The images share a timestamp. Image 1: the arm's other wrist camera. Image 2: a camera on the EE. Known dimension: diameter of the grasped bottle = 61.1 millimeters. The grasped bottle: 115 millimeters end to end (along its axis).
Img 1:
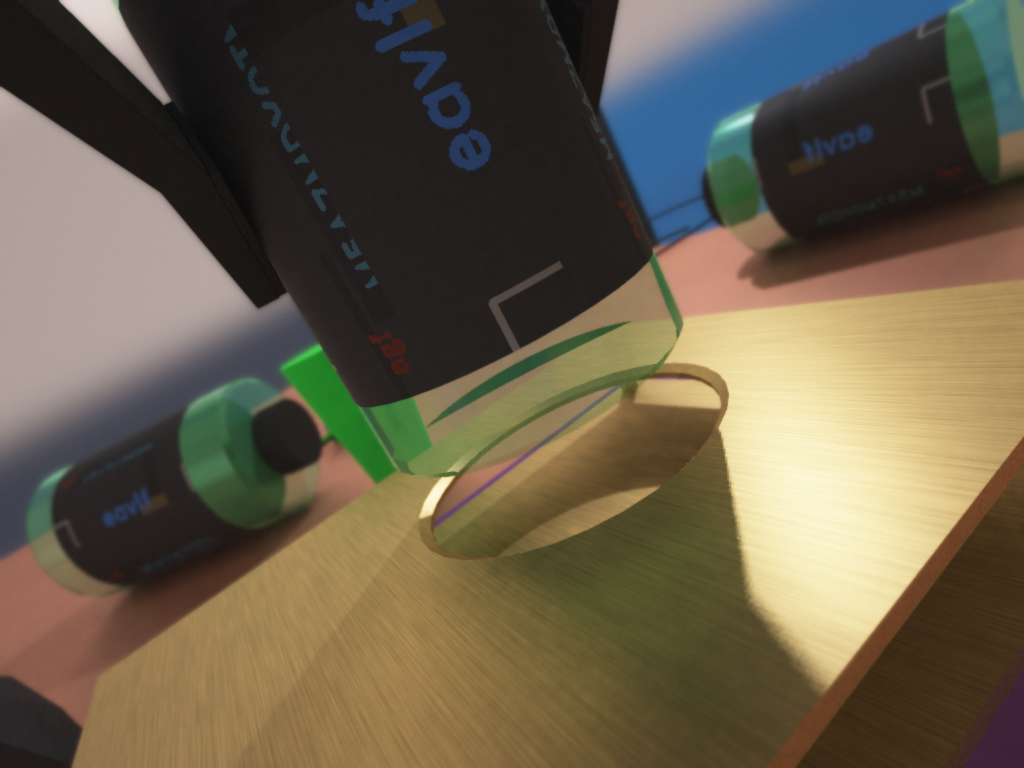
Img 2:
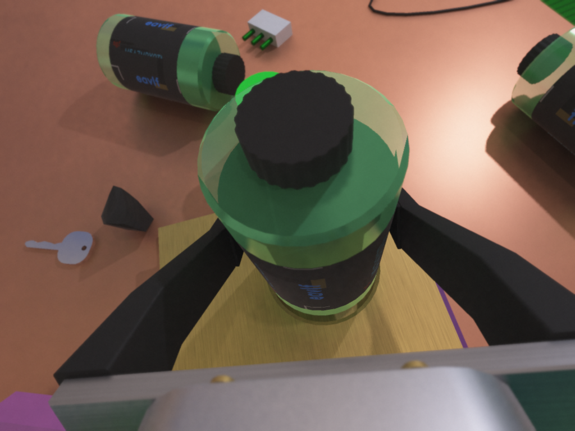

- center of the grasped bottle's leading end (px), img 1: (536, 390)
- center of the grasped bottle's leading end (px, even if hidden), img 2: (320, 258)
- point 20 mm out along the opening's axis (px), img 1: (519, 359)
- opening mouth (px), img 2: (321, 266)
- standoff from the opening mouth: 13.0 mm

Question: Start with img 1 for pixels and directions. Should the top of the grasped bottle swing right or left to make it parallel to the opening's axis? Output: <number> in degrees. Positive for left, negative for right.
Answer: 0

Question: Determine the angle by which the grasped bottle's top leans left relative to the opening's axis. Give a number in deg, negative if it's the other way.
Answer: 0
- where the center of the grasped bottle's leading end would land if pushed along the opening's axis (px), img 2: (321, 265)
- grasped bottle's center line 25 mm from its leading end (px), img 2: (317, 242)
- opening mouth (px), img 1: (564, 446)
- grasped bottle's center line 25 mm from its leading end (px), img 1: (476, 274)
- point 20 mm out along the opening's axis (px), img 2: (319, 254)
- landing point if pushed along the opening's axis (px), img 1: (565, 445)
